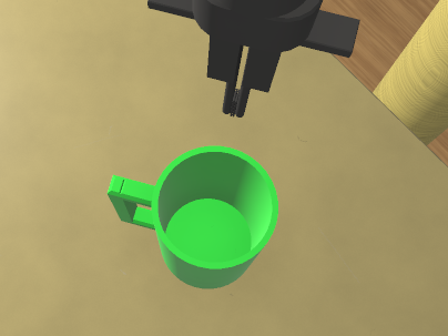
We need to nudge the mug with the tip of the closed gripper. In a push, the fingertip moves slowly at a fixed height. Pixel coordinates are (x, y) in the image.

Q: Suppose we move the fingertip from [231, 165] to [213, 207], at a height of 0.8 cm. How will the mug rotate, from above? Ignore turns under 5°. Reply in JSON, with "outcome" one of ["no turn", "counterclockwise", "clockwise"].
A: {"outcome": "no turn"}
